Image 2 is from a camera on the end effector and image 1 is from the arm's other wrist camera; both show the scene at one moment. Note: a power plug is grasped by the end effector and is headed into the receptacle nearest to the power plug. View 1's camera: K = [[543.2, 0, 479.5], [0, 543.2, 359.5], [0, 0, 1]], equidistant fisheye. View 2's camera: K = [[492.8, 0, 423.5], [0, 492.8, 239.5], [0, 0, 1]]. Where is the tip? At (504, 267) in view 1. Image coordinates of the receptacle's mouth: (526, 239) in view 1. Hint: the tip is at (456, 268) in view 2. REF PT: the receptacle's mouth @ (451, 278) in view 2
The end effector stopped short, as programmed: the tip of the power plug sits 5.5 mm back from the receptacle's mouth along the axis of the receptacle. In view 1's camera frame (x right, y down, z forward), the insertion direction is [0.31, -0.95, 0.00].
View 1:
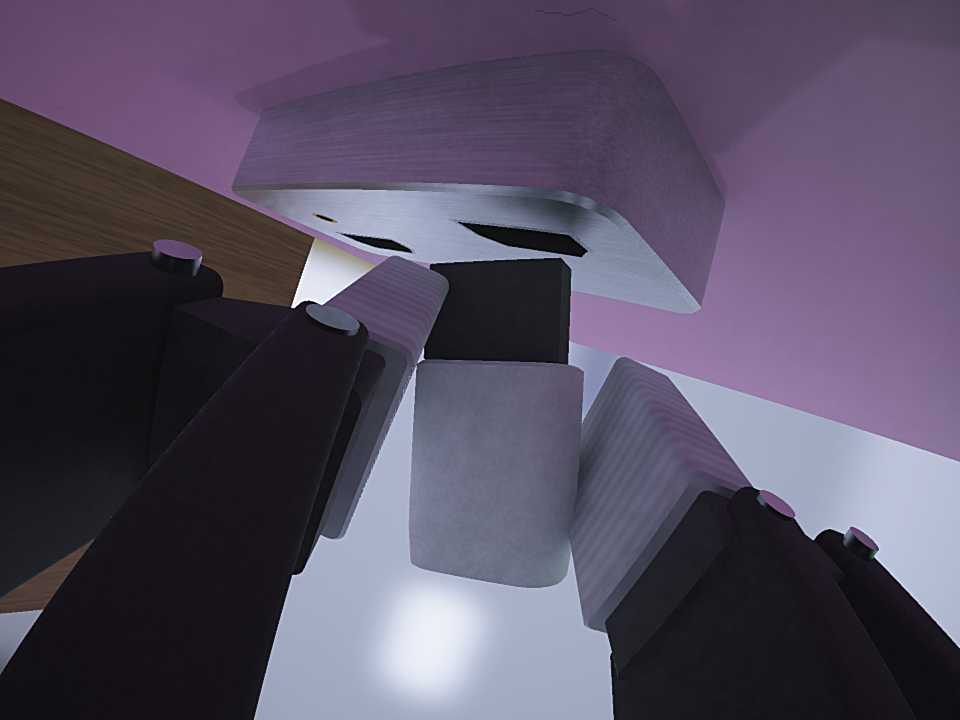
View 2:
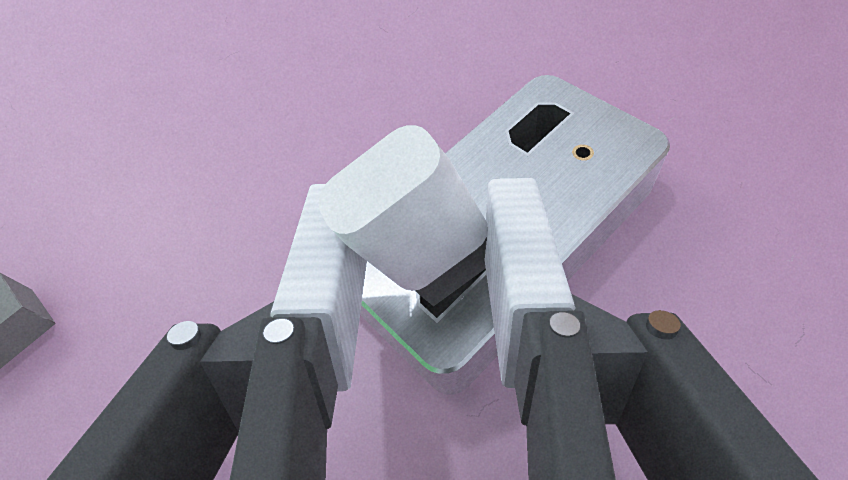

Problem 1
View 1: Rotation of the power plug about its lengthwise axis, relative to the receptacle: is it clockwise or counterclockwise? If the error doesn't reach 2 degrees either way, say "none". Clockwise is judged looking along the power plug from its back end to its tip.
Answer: clockwise
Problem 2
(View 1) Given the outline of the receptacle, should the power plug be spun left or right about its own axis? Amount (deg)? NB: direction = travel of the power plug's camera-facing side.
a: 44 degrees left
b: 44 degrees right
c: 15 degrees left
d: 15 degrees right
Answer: c
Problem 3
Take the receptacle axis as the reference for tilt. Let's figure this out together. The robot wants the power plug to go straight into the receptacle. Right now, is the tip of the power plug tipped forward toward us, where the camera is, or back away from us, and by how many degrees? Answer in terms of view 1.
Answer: Back away from us, 4 degrees.
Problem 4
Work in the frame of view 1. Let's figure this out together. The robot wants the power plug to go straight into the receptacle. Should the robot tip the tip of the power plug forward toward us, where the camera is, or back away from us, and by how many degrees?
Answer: Forward toward us, 4 degrees.
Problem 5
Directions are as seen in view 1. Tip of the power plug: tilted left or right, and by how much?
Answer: Left by 15°
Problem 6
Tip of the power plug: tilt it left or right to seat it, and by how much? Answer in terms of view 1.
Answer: Right by 15°
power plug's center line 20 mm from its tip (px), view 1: (497, 395)
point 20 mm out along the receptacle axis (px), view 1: (488, 359)
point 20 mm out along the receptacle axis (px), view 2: (444, 241)
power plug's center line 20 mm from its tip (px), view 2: (429, 237)
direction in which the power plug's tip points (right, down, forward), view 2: [0.36, 0.40, 0.84]
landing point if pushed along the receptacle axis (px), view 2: (458, 277)
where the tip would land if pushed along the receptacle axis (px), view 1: (514, 235)
